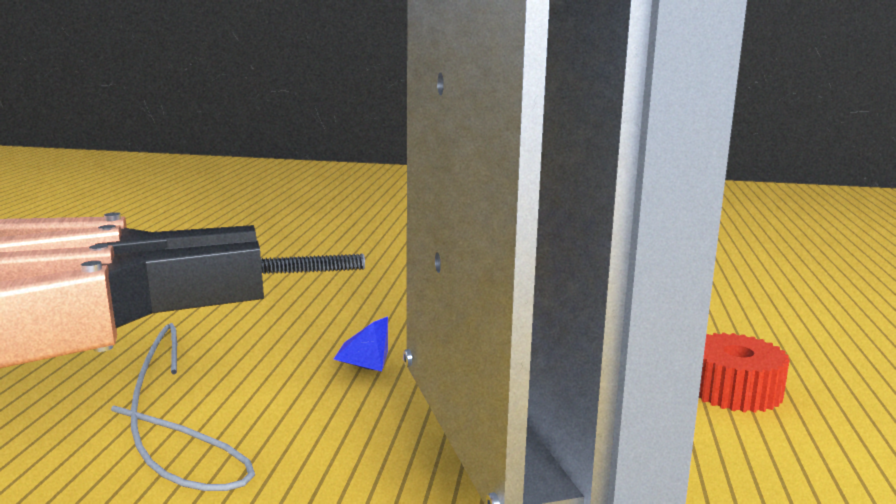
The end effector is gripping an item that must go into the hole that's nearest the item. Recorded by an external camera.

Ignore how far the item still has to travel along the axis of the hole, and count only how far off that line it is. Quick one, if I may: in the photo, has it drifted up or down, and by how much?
Up, 1.8 mm

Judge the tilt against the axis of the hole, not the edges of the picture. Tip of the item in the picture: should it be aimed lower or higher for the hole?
higher

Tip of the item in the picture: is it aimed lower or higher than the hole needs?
lower

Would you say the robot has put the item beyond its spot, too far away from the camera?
No
